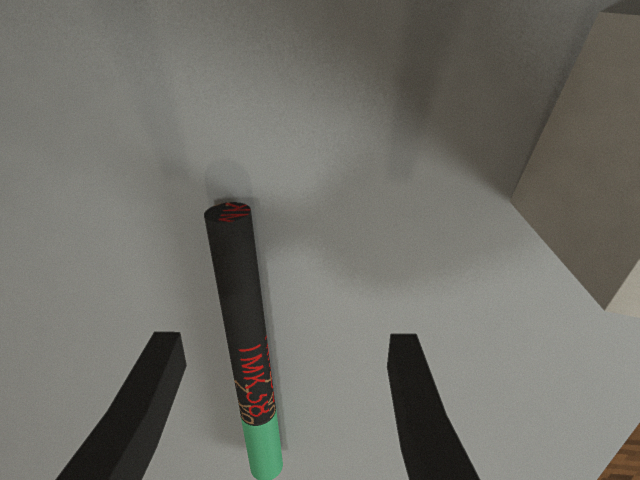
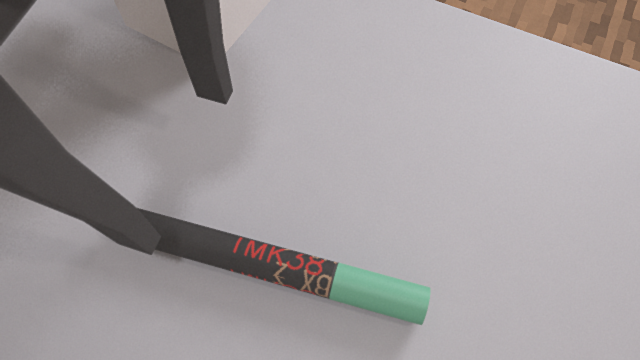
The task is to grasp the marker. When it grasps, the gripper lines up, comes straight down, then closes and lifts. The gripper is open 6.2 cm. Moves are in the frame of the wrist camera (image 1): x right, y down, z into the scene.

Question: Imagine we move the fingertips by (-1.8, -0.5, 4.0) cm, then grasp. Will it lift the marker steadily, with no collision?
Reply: Yes

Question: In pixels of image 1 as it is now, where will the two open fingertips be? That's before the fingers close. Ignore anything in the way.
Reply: (168, 310) and (325, 311)

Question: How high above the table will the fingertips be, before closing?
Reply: 0.7 cm
